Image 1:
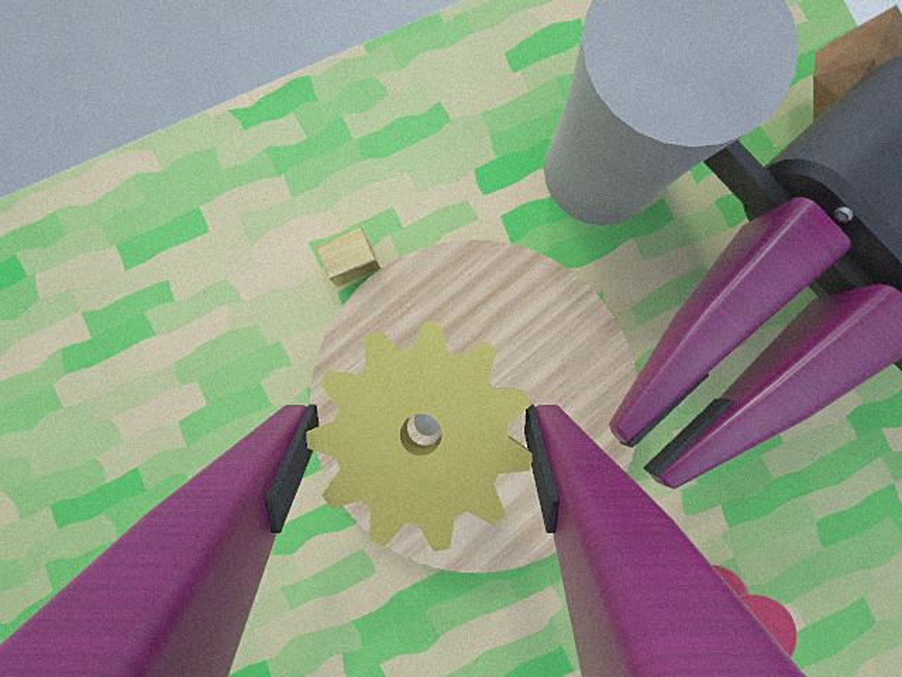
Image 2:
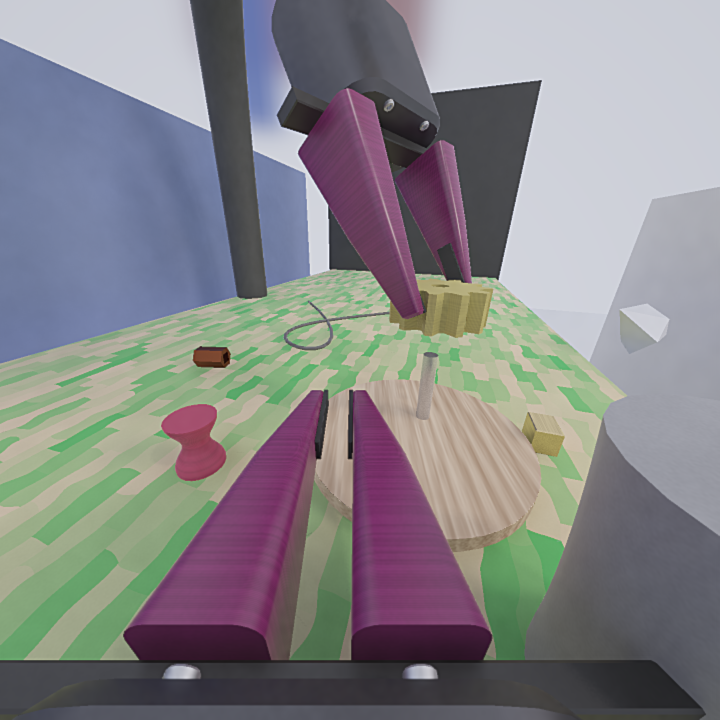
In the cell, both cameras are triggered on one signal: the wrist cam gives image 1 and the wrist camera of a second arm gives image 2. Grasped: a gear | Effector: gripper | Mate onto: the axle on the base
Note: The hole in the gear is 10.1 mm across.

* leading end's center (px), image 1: (425, 427)
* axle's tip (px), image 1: (428, 421)
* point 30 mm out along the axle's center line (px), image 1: (423, 430)
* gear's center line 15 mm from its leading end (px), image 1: (422, 432)
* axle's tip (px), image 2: (430, 354)
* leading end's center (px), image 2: (435, 322)
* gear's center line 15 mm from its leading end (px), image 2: (438, 296)
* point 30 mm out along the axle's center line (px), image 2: (437, 307)
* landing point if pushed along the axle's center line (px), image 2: (430, 354)
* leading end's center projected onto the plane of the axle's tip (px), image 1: (428, 421)
